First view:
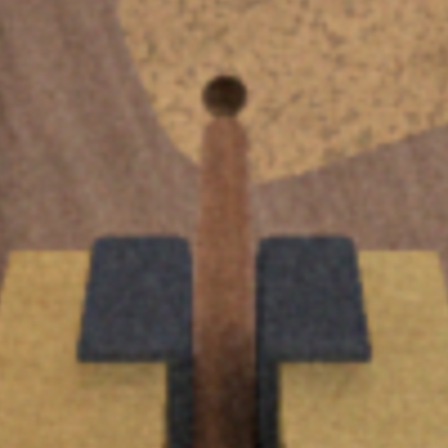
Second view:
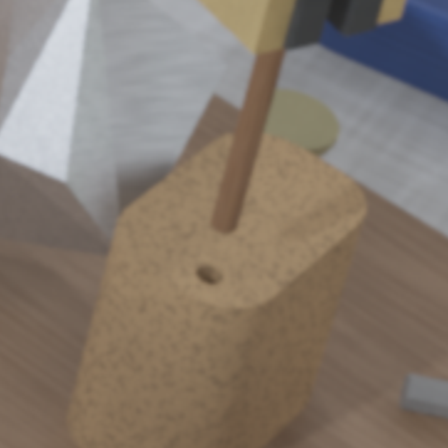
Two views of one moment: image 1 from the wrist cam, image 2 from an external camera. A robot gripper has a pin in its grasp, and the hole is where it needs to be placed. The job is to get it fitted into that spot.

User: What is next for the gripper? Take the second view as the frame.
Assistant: It's lined up and straight, so slide it straight in.

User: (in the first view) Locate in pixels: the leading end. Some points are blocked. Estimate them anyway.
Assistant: (225, 136)

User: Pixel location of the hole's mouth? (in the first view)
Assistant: (224, 97)

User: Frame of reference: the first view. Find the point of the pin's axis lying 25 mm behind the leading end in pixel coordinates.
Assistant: (224, 238)

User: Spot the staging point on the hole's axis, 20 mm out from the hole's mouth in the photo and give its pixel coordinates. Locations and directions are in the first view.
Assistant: (225, 168)

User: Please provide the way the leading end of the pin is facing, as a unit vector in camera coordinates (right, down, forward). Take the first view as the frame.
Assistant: [0.00, -0.40, 0.92]

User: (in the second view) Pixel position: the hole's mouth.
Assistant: (209, 275)

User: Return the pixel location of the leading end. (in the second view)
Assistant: (223, 227)

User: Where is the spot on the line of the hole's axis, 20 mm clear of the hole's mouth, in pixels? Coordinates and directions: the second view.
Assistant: (233, 190)

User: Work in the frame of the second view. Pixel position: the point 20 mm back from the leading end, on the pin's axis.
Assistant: (246, 141)

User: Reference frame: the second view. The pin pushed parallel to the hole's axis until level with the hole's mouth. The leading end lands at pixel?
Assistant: (209, 275)

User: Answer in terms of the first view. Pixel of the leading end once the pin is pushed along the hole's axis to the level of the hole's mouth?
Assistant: (225, 97)
